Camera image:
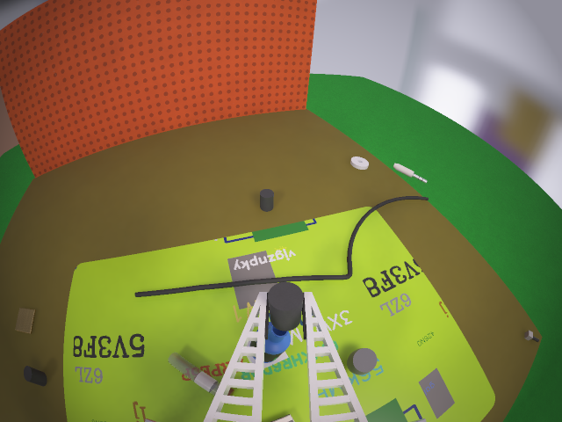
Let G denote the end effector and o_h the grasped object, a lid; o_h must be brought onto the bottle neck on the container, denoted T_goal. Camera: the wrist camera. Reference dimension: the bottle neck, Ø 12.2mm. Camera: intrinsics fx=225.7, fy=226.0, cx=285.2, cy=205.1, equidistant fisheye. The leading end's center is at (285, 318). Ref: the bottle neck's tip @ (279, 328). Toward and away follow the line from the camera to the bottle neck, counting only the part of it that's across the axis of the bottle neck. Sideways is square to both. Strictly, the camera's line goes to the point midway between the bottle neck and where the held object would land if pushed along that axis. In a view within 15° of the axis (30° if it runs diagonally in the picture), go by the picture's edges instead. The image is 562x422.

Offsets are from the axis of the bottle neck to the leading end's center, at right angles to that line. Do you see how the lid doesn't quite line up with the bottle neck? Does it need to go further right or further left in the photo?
It needs to go further right.
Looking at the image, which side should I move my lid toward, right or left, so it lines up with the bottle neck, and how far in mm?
Right, 1.1 mm
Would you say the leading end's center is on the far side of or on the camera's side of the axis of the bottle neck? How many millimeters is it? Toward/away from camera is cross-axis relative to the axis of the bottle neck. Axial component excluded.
4.2 mm to the camera's side
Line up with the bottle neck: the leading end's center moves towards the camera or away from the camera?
away
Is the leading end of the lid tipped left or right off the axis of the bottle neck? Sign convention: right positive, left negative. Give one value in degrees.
15.2
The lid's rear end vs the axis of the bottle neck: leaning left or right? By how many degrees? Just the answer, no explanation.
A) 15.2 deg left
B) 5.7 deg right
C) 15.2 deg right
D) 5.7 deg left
A
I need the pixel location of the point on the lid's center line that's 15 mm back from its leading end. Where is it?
(285, 304)
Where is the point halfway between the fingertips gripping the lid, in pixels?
(285, 294)
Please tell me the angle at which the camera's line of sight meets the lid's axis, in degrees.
28.0
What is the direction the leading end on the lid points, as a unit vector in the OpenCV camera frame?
[0.00, 0.83, 0.55]
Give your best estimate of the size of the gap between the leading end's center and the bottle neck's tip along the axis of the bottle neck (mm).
24.4
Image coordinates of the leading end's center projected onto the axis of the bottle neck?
(290, 313)
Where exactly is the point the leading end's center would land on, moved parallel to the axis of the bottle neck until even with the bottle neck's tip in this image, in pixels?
(275, 332)
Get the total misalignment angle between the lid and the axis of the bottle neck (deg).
16.3
